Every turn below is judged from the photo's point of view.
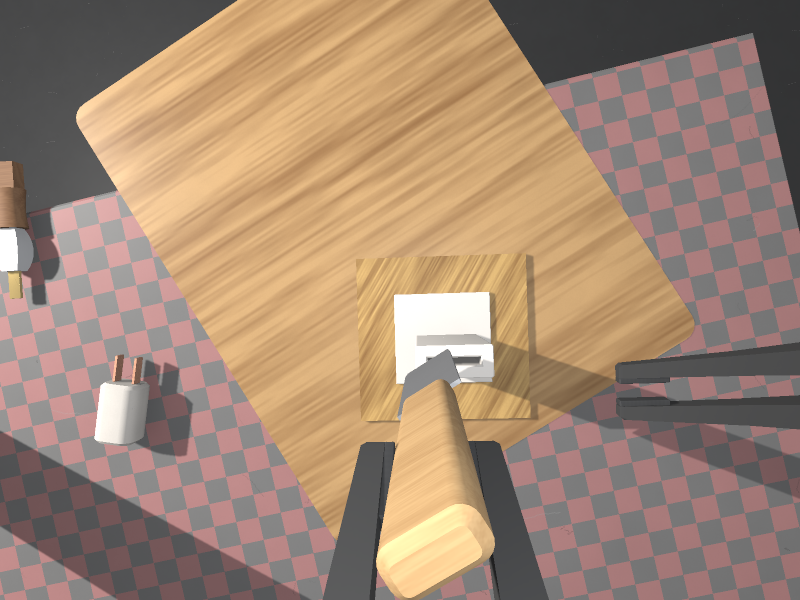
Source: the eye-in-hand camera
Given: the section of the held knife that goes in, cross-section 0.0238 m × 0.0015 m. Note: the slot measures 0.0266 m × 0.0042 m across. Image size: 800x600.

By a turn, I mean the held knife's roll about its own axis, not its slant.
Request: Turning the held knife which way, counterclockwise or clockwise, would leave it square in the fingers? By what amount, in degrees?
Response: clockwise, 31°

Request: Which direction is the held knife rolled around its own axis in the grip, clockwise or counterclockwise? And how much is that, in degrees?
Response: counterclockwise, 31°
